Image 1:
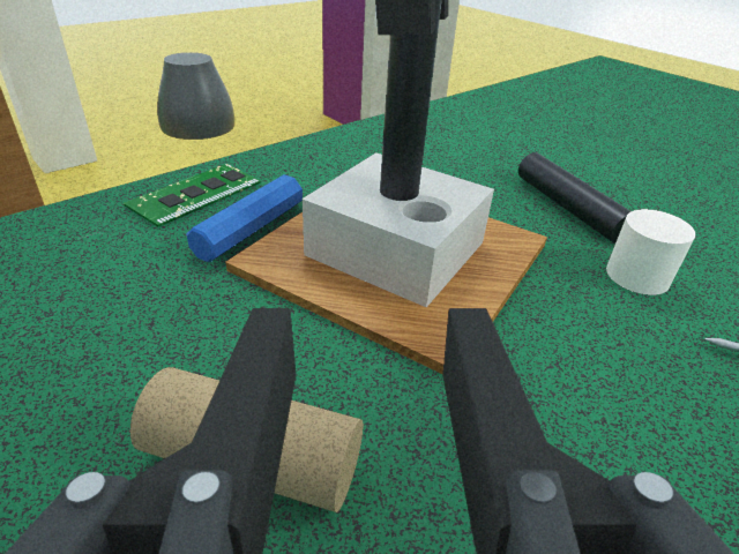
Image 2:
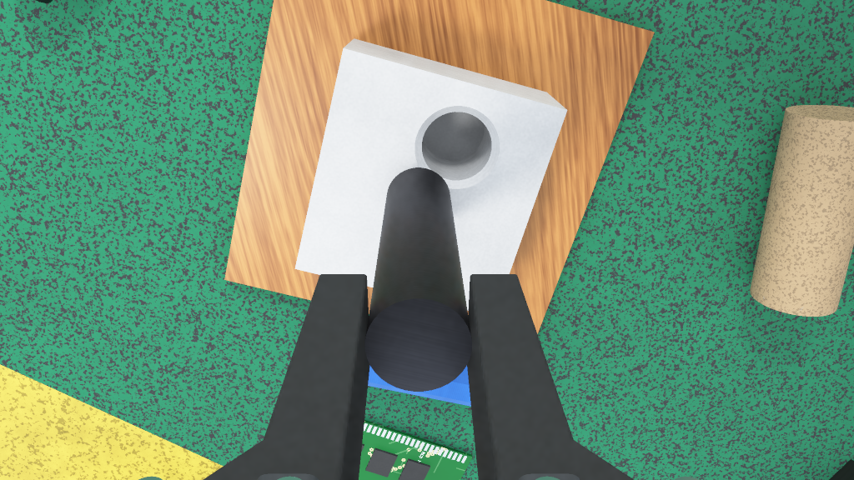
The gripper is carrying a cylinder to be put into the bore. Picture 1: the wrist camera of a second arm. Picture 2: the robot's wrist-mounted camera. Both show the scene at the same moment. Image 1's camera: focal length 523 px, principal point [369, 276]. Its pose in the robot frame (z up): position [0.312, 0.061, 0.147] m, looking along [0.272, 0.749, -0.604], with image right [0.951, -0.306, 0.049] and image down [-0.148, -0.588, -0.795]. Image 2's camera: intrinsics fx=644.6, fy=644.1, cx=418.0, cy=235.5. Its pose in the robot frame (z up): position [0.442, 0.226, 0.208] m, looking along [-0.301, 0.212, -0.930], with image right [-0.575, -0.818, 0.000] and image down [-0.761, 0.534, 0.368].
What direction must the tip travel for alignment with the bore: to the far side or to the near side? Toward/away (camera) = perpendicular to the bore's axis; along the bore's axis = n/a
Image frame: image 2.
near side
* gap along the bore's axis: 0 mm
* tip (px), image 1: [399, 191]

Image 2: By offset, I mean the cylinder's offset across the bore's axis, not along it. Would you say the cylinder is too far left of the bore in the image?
Yes

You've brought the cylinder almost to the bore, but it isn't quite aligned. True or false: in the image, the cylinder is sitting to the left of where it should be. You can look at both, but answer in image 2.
True

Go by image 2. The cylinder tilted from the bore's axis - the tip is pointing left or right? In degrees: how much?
0.0°

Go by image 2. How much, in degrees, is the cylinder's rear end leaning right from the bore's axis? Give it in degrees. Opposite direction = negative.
0.0
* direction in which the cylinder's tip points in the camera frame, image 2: [0.00, -0.37, 0.93]
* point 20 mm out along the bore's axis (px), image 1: [430, 165]
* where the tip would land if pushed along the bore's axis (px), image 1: [399, 191]
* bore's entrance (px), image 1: [425, 208]
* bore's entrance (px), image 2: [457, 148]
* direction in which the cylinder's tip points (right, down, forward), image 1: [-0.05, 0.80, 0.60]
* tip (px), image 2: [418, 198]
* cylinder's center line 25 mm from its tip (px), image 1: [404, 138]
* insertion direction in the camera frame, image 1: [-0.05, 0.80, 0.60]
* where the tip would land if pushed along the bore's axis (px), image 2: [418, 198]
